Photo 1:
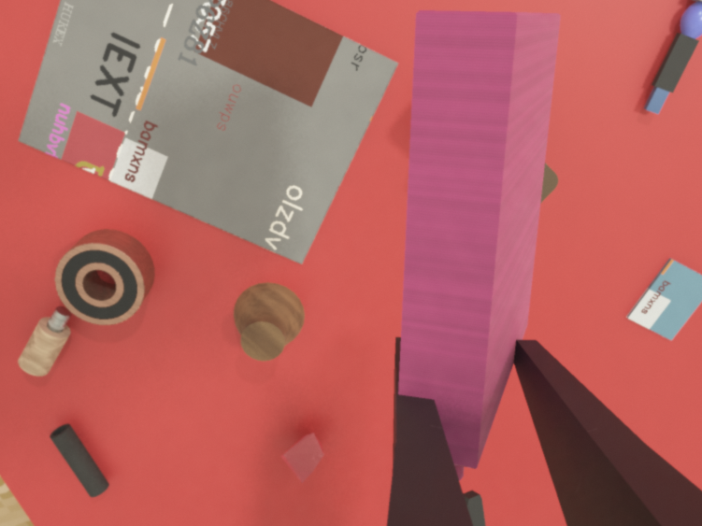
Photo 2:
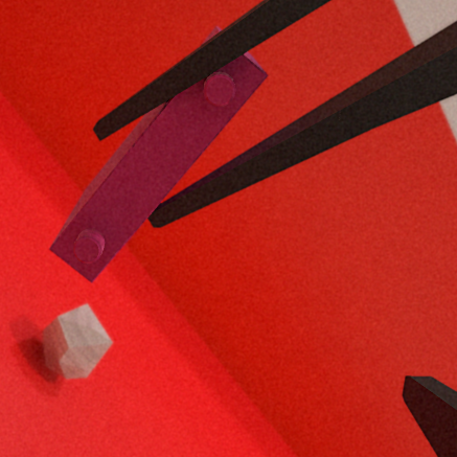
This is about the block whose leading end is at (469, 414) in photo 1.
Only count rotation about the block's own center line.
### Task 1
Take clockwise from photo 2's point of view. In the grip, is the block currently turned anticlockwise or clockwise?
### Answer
Anticlockwise
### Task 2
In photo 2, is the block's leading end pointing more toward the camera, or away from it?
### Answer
Toward
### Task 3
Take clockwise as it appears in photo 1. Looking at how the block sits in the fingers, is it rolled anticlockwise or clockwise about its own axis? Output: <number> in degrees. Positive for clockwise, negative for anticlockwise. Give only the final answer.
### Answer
19
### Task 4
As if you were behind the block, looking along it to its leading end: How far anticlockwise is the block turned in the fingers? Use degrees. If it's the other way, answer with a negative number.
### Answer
-19
